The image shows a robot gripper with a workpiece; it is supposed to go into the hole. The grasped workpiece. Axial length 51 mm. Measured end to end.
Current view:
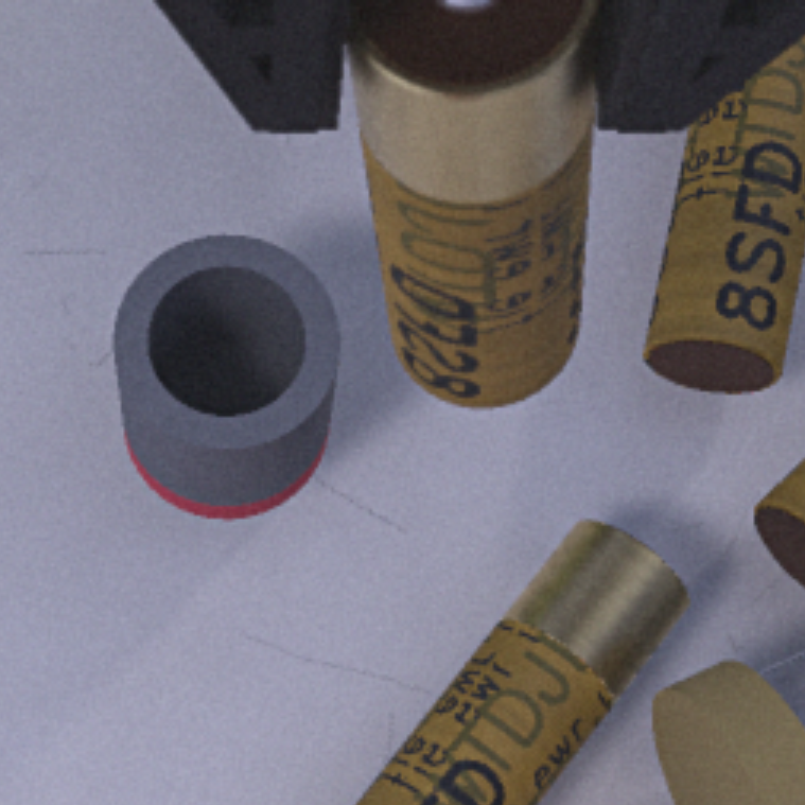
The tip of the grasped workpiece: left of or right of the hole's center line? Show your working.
Tip at (484, 320), hole at (226, 340)
Gap along the axis ≈ 45.3 mm
Pushed straight in, it lands at (430, 502)
Its miss has a component of 223.5 px right
Scale that way ≈ 10.46 px/mm
Offset = 223.5 / 10.46 = 21.4 mm
=> right
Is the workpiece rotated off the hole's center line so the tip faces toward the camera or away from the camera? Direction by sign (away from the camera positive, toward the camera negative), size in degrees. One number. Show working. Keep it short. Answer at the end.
Tip at (484, 320)
30 mm back along its center line: (477, 140)
If it were straight, that would be at (539, 135)
The difference has a component of 11.1 px toward the camera
At about 14.89 px/mm, that's 11.1 / 14.89 = 0.7 mm
Its tail end leans asin(0.7 / 30) = 1° that way, so its tip points away from the camera
=> 1
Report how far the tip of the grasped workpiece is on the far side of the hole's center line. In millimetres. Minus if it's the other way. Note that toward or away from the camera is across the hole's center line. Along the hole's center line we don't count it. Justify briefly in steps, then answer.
Tip at (484, 320), hole at (226, 340)
Gap along the axis ≈ 45.3 mm
Pushed straight in, it lands at (430, 502)
Its miss has a component of 134.1 px toward the camera
Scale that way ≈ 9.96 px/mm
Offset = 134.1 / 9.96 = 13.5 mm
=> -13.5
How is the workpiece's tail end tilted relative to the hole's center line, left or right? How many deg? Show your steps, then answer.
Tip at (484, 320)
30 mm back along its center line: (477, 140)
If it were straight, that would be at (539, 135)
The difference has a component of 61.2 px left
At about 16.09 px/mm, that's 61.2 / 16.09 = 3.8 mm
Its tail end leans asin(3.8 / 30) = 7° that way, so its tip points right
=> left, 7 degrees
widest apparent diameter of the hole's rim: 159 px
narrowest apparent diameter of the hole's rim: 149 px
